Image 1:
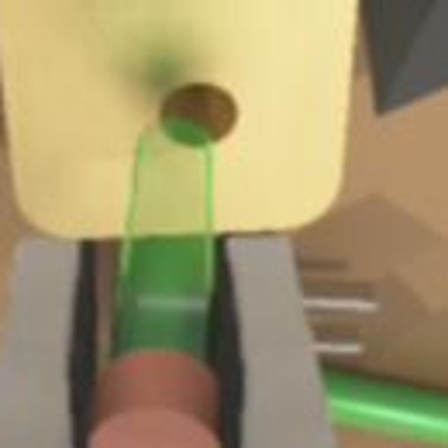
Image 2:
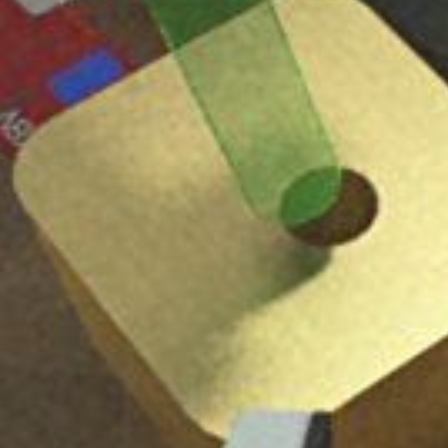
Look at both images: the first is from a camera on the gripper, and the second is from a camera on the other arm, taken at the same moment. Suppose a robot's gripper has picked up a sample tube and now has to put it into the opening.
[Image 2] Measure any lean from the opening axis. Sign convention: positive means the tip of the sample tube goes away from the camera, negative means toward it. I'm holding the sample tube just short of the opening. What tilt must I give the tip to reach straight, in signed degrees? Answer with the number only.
7
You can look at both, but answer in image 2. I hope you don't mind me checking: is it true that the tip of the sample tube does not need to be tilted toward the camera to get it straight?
Yes
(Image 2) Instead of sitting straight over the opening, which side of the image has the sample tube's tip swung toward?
Right
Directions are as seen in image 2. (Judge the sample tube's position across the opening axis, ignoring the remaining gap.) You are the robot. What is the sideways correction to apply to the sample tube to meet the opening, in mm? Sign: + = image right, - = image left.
+3.4 mm
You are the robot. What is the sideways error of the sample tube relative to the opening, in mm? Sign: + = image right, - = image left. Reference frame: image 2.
-3.4 mm
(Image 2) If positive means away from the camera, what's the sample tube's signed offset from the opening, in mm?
-2.4 mm
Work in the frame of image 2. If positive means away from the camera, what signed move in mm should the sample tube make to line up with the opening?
+2.4 mm
